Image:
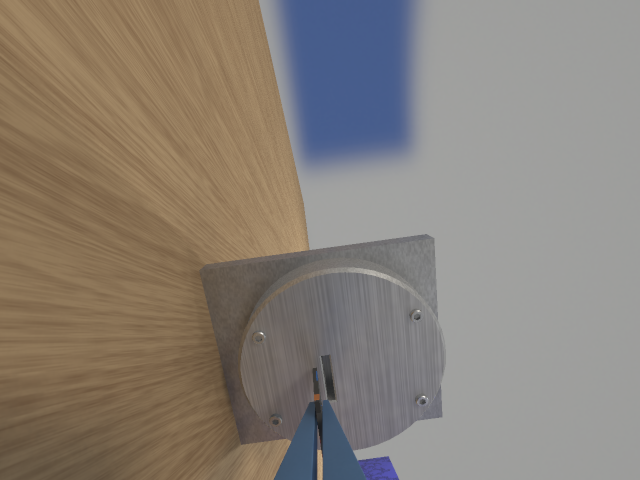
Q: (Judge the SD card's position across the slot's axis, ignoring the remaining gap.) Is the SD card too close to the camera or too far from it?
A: Too far
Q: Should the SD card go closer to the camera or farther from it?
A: Closer
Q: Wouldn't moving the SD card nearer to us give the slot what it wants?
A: Yes
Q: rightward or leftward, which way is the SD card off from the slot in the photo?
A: leftward
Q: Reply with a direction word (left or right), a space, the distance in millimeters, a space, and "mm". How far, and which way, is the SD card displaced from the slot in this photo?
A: left 5.5 mm
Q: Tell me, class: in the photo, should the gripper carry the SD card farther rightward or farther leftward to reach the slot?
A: It should carry it farther rightward.
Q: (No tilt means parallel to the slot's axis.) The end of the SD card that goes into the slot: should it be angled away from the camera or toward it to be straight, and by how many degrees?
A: Toward the camera, 17°
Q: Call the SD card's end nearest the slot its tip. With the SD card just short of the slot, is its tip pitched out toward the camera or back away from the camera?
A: Back away from the camera
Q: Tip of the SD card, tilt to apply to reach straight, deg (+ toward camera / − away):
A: 17°
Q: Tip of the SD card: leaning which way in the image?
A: Left
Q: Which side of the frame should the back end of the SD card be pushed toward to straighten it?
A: Left
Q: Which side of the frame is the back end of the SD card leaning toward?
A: Right
